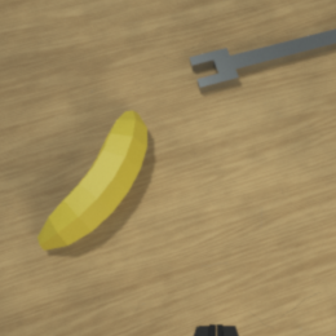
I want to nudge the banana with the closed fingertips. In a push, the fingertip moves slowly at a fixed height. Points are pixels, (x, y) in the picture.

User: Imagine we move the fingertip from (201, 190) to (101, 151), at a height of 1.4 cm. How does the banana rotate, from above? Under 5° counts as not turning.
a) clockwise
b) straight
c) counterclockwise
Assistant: c
